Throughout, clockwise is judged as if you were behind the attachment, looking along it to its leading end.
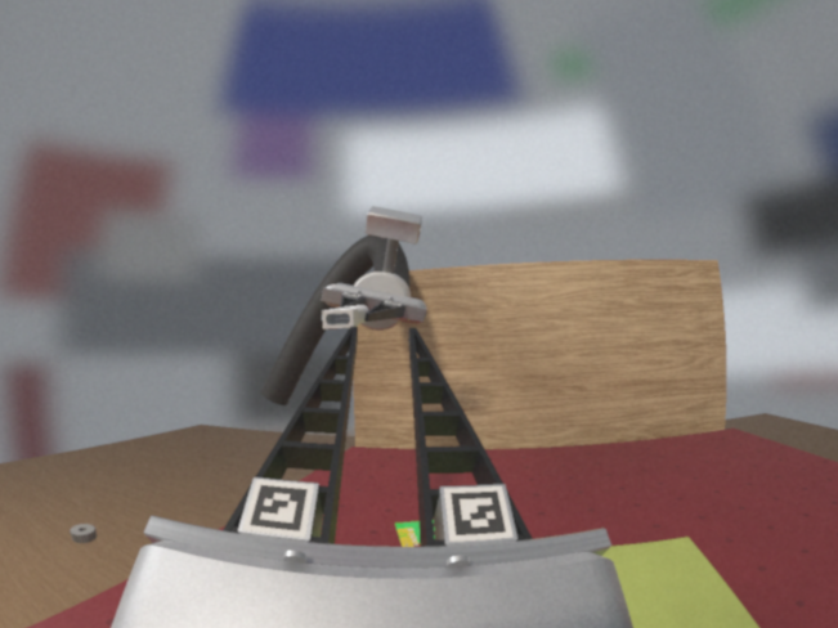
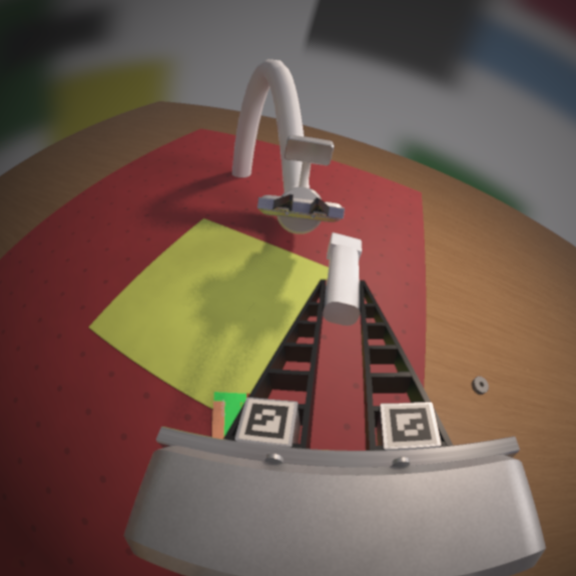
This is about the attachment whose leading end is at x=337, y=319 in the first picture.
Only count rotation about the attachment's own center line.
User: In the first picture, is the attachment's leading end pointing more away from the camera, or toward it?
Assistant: toward
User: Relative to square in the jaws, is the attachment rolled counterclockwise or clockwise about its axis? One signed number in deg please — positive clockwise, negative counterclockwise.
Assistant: 15
